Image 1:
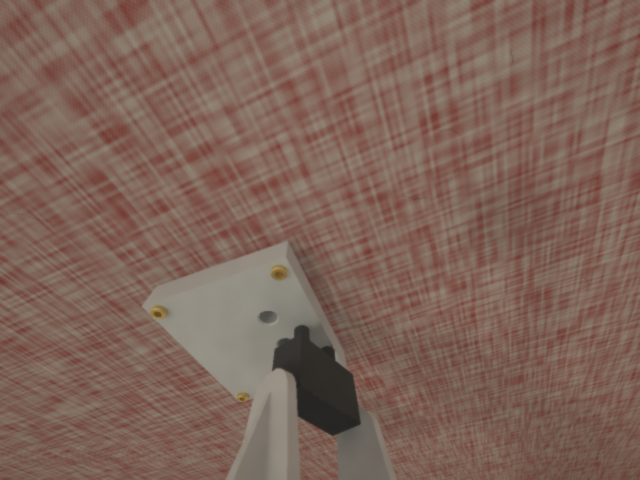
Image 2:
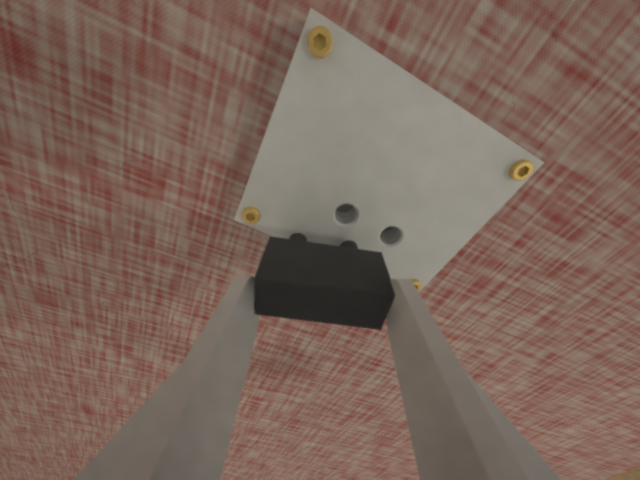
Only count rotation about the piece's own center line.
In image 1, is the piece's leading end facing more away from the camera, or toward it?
away
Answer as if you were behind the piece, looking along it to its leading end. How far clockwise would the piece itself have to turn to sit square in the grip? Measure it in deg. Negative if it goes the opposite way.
-9
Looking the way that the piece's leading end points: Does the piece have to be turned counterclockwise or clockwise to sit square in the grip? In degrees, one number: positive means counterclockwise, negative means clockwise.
9
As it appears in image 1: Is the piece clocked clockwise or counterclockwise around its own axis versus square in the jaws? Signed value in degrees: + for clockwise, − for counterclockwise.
9
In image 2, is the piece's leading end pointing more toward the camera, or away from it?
away
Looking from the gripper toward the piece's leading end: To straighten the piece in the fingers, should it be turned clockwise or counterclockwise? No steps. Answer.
counterclockwise
